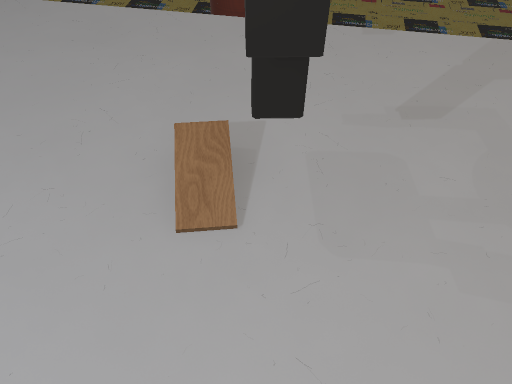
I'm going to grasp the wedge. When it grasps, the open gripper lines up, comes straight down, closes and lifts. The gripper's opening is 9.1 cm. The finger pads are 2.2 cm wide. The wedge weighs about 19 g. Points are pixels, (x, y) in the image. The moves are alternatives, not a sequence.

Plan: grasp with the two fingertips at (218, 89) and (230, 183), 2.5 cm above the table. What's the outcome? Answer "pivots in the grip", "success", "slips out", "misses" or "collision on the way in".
misses

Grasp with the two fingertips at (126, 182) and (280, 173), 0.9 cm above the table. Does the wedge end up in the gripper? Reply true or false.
true

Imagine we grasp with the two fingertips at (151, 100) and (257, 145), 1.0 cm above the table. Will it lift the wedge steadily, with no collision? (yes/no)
no
